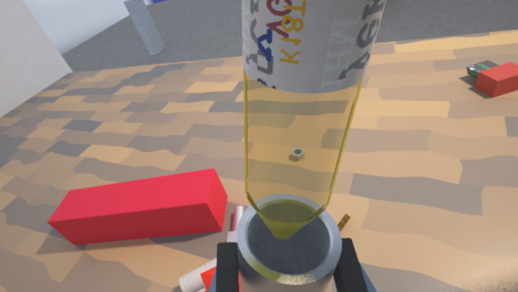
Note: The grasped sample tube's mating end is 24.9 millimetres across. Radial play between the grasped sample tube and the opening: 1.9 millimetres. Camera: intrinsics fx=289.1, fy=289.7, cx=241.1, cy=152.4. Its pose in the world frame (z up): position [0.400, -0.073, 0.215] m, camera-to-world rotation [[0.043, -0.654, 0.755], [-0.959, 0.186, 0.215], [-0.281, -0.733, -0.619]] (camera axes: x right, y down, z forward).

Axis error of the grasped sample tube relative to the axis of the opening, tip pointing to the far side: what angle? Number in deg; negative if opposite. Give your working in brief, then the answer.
If it were straight, the grasped sample tube would be seen about 34° from end-on
It's seen about 34° from end-on
Its tail end leans 34 - 34 = 0°
=> 0
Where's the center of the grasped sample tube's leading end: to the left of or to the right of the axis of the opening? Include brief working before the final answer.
Tip at [281, 231], opening at [288, 233]
Gap along the axis ≈ 1.4 mm
Pushed straight in, it lands at [281, 234]
Its miss has a component of 6.9 px left
Scale that way ≈ 2.93 px/mm
Offset = 6.9 / 2.93 = 2.4 mm
=> Left
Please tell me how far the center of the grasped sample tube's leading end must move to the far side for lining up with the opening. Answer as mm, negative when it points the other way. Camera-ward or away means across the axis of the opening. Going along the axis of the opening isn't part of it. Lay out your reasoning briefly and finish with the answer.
Tip at [281, 231], opening at [288, 233]
Gap along the axis ≈ 1.4 mm
Pushed straight in, it lands at [281, 234]
Its miss has a component of 2.3 px to the near side
Scale that way ≈ 2.45 px/mm
Offset = 2.3 / 2.45 = 0.9 mm
=> 0.9
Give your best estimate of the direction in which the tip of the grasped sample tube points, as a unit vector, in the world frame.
[0.00, 0.26, -0.96]
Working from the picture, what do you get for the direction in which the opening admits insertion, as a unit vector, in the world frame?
[0.00, 0.26, -0.96]
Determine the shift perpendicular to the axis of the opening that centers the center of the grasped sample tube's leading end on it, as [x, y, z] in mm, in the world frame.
[0.5, -2.4, -0.7]
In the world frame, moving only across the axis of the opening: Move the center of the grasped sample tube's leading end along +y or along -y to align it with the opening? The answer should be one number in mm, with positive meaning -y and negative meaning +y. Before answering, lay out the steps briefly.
Move right ≈ 2.4 mm, along [-0.19, -0.95, -0.26]
Move to the far side ≈ 0.9 mm, along [0.98, -0.18, -0.05]
y: 2.4 × -0.95 + 0.9 × -0.18 = -2.4 mm
=> 2.4
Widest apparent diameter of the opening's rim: 85 px
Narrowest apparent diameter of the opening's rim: 70 px
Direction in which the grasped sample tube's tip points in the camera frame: [0.02, 0.76, 0.65]
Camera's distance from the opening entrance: 10.6 cm
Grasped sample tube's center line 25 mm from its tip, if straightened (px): [287, 181]
